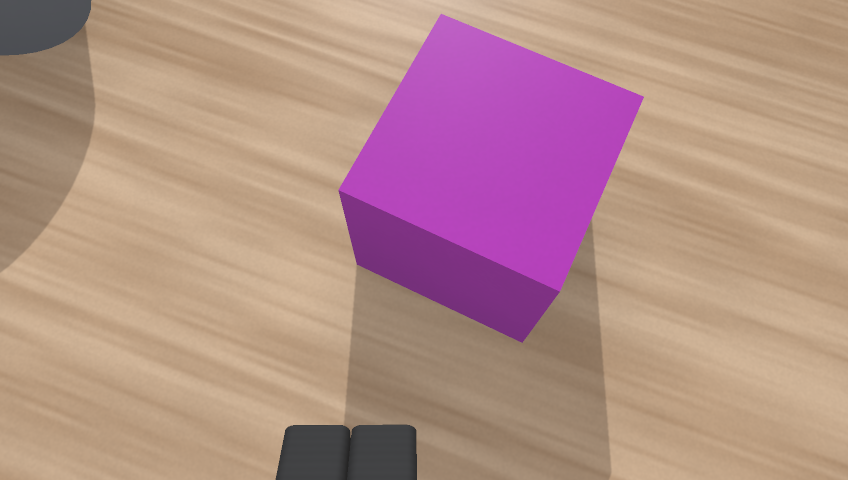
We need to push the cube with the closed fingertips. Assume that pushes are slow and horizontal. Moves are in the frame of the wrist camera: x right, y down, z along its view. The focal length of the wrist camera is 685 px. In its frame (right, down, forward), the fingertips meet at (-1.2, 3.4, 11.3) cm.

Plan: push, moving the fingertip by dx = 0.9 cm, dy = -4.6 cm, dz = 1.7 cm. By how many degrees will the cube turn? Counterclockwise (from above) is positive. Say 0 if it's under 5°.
-16

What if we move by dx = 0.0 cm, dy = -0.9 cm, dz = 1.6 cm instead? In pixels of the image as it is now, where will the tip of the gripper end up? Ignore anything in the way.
(361, 373)

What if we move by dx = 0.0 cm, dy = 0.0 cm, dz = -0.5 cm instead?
(349, 456)

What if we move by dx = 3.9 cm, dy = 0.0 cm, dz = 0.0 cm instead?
(585, 446)
